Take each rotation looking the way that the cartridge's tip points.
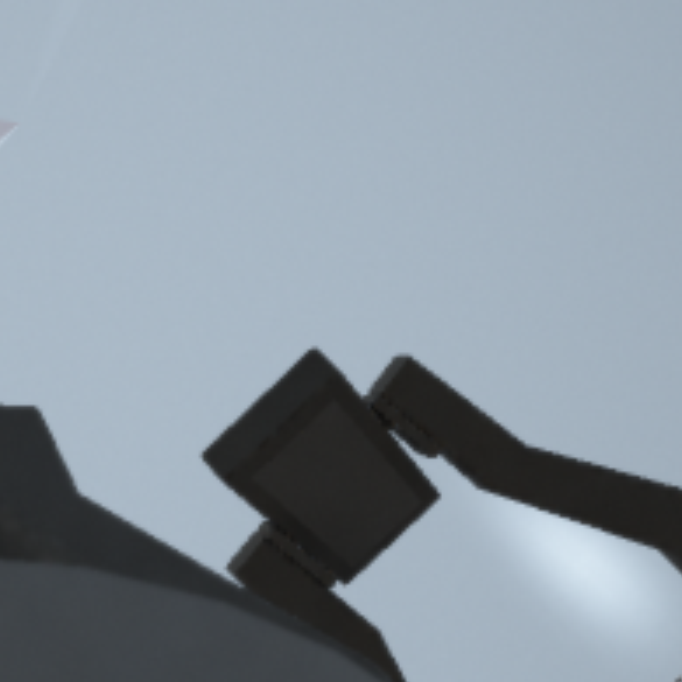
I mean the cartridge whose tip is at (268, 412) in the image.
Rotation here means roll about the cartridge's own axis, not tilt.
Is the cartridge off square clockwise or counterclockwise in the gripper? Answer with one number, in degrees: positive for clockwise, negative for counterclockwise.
-9
